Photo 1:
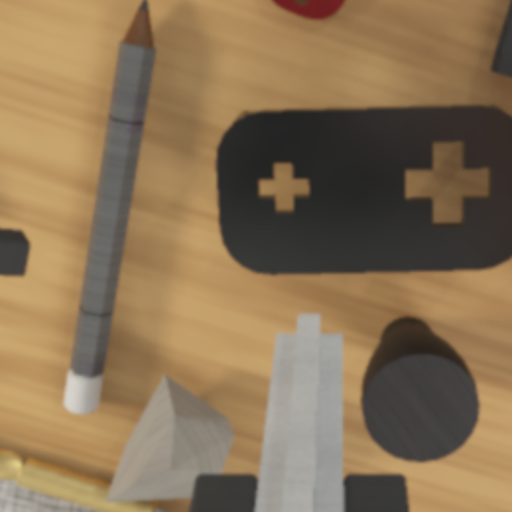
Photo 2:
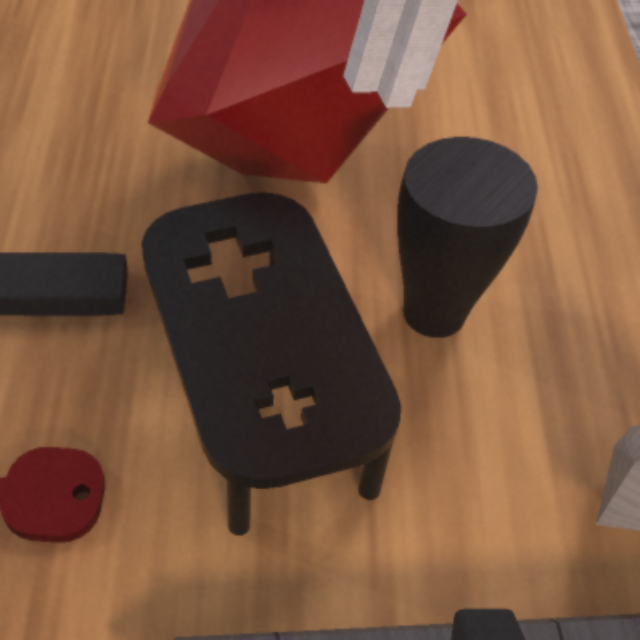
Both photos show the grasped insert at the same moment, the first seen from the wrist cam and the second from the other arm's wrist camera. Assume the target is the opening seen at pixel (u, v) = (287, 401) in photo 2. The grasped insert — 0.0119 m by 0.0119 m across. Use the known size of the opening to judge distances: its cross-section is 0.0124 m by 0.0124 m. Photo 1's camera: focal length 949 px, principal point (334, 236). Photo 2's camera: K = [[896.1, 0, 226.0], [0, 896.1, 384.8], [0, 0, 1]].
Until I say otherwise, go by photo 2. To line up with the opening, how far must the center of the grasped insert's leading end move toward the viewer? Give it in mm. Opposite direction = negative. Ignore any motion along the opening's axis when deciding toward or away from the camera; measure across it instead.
+13.3
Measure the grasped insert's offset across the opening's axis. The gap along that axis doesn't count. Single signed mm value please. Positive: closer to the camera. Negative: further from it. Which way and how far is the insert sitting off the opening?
-13.3
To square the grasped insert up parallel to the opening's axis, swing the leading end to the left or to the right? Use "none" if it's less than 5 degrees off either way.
Right
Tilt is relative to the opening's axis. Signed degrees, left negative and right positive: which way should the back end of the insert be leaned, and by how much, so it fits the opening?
-8.6°
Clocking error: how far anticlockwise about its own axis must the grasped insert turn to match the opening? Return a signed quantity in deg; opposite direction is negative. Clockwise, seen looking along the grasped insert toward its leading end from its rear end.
+1.4
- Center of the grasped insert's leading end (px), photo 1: (309, 341)
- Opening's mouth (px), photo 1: (283, 188)
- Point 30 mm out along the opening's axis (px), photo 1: (276, 216)
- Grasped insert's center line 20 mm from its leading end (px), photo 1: (306, 402)
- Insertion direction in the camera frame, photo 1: [0.00, -0.25, 0.97]
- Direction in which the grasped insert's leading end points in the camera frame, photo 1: [0.00, -0.40, 0.91]
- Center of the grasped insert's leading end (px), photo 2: (383, 85)
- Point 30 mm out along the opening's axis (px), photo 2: (294, 306)
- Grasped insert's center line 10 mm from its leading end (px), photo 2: (403, 24)
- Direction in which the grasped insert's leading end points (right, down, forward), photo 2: [-0.14, 0.60, 0.79]
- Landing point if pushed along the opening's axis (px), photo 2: (342, 355)
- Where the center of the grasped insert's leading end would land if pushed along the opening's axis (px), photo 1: (316, 245)
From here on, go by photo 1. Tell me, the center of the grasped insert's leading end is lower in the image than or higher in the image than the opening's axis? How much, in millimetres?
Lower, 14.7 mm
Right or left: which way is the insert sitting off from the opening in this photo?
right
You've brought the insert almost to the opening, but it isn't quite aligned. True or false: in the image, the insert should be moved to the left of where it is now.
True
